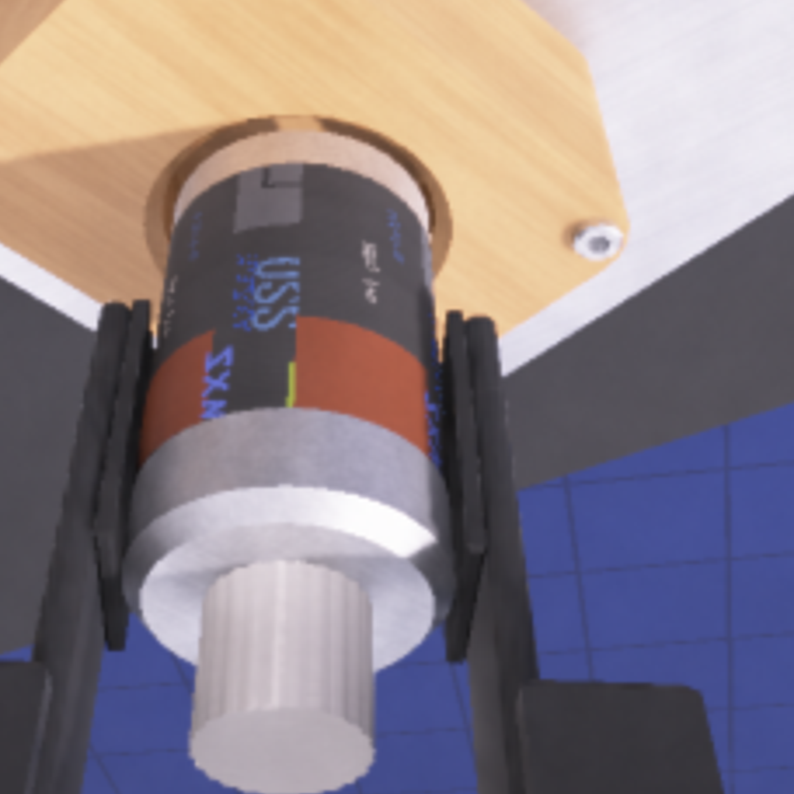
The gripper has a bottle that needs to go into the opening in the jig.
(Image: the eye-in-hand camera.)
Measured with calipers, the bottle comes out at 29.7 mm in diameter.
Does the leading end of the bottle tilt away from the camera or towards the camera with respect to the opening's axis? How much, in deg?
0°

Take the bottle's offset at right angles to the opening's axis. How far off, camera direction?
4 mm too close to the camera.

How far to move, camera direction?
4 mm away from the camera.
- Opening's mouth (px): [297, 233]
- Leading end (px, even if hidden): [301, 214]
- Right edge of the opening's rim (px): [435, 238]
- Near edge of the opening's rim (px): [301, 127]
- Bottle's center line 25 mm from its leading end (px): [295, 386]
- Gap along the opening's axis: 1 mm
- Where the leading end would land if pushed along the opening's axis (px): [302, 208]
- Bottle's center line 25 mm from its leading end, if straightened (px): [295, 386]
